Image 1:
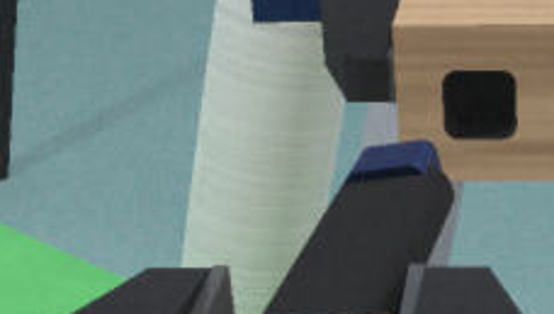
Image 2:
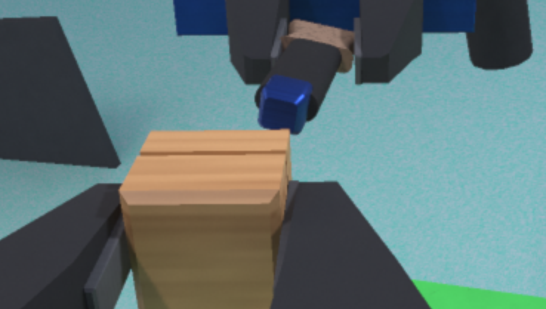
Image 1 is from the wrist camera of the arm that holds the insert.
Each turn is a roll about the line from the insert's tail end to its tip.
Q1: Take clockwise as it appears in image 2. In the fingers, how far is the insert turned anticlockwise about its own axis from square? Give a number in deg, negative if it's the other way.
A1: -11
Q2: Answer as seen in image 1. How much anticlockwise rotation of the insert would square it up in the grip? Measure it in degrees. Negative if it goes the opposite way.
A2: -11
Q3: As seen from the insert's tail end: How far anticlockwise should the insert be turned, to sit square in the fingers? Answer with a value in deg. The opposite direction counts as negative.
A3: -11
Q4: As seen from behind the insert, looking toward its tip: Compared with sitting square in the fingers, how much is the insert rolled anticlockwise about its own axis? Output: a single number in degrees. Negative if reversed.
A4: +11
